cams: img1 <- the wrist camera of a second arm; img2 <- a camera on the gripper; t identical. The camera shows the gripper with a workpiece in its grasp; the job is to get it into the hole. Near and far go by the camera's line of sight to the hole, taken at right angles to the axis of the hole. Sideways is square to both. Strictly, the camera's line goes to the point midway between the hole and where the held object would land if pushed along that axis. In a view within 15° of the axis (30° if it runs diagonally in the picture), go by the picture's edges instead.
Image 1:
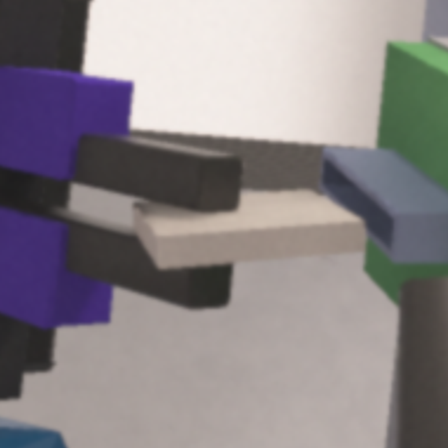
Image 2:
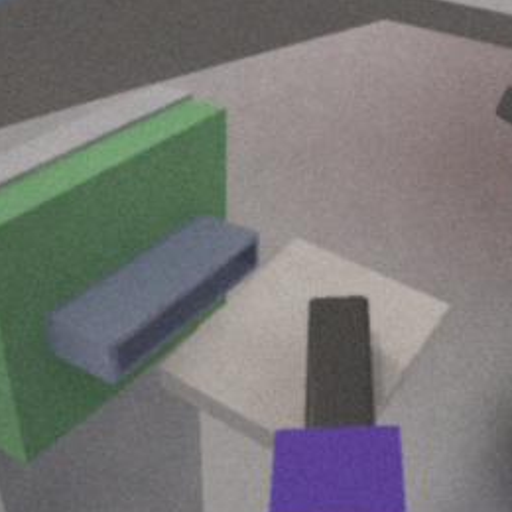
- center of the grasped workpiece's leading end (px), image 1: (335,218)
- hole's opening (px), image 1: (355,200)
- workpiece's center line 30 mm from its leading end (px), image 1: (176,230)
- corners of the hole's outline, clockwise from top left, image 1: (324,156), (394,218), (391,251), (321,184)
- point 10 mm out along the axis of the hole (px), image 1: (305,199)
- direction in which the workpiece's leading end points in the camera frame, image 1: [0.98, -0.03, 0.21]
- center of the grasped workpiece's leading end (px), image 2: (232,306)
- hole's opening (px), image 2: (193,302)
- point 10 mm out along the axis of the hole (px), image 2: (238,318)
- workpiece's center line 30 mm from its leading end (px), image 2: (368,373)
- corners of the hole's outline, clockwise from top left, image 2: (116,347), (255,240), (255,264), (119,374)
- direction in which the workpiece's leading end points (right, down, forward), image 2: [-0.82, -0.31, 0.48]
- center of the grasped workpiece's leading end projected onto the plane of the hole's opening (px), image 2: (210,298)
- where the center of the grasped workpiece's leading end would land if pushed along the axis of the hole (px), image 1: (362,218)
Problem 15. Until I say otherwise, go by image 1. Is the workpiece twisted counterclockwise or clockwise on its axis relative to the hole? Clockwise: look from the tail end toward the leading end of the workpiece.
counterclockwise
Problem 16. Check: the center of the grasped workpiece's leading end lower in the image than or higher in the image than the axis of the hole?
lower
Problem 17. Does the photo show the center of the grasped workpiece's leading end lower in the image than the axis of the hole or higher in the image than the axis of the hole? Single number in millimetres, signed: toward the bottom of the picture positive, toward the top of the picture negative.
+3.4
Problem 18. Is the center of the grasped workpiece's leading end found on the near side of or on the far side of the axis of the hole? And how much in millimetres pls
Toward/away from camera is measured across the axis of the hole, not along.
near side, 4.7 mm
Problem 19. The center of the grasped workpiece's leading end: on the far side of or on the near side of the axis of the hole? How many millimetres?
near side, 4.7 mm
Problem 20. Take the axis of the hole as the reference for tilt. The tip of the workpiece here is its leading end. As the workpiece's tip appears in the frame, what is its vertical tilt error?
Tip tilted up
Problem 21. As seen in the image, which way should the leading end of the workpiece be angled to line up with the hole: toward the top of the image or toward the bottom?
bottom
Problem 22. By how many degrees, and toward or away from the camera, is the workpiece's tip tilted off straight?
4 degrees, toward the camera.
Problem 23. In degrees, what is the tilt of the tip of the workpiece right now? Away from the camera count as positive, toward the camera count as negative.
-4°
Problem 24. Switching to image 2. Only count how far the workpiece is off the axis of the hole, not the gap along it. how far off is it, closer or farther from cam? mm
farther, 5.5 mm
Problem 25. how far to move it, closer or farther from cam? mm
closer, 5.5 mm
